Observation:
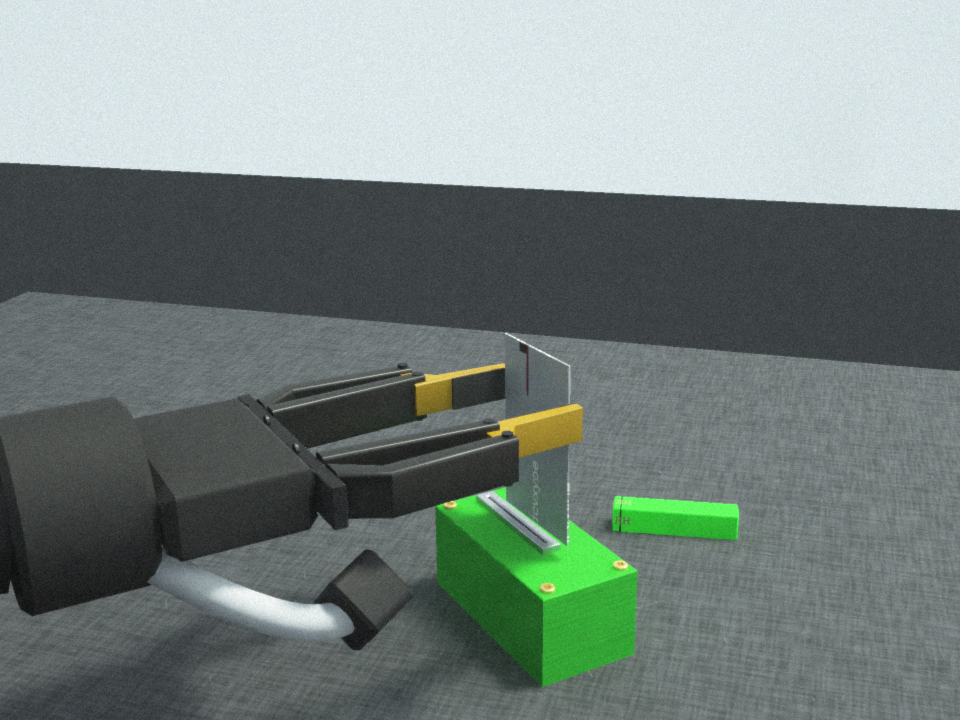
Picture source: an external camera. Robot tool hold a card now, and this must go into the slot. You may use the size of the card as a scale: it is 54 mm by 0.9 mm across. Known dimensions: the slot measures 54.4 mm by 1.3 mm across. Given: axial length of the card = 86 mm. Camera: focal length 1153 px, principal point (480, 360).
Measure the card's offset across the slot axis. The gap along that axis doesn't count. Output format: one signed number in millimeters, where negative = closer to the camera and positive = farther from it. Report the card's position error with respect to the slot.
-11
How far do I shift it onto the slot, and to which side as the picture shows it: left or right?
9 mm to the left
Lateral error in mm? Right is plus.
9 mm
